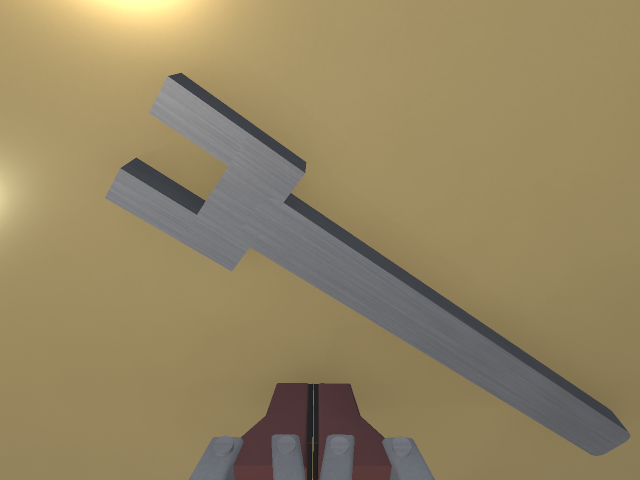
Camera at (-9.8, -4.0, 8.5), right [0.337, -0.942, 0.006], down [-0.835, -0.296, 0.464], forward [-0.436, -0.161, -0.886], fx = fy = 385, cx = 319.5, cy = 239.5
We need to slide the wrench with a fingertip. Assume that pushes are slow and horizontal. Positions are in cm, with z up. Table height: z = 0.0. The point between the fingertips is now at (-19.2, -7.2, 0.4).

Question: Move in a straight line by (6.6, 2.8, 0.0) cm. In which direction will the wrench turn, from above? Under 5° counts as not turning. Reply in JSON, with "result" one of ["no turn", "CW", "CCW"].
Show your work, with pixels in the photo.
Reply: The push goes from (313, 405) to (289, 181).
In the photo, it goes mostly up.
The center of mass is at (405, 306).
The push's line passes left of the center of mass.
Pushing up, left of the center of mass, turns it clockwise.
Answer: {"result": "CW"}
